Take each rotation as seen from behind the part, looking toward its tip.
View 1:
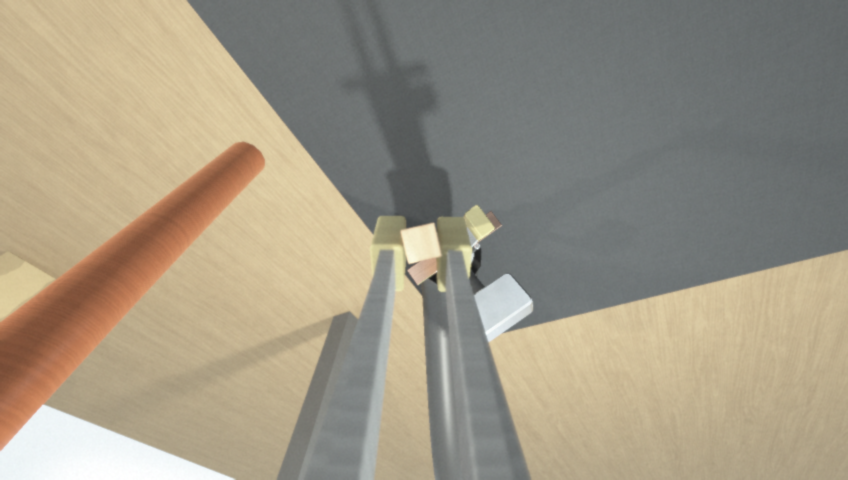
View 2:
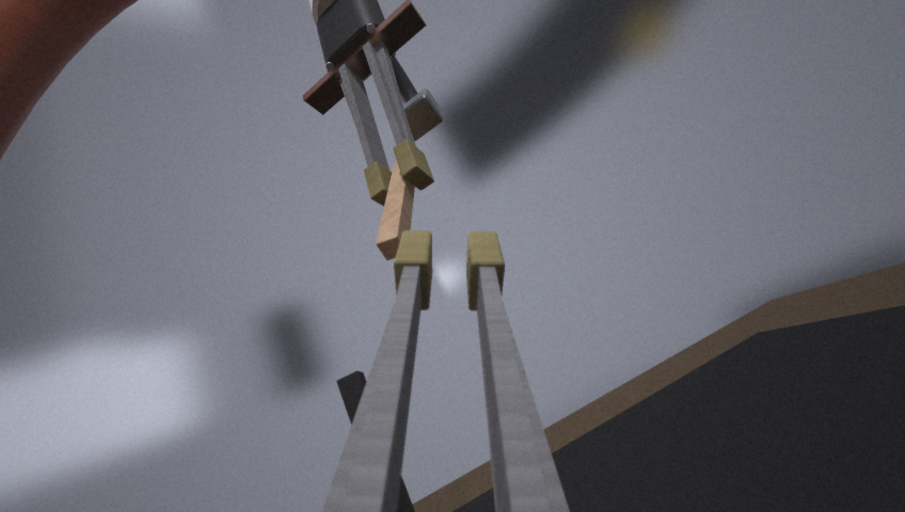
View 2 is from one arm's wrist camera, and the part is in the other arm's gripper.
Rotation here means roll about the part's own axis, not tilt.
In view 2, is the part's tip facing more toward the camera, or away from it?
toward
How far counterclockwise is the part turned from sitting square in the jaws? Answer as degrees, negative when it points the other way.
+14
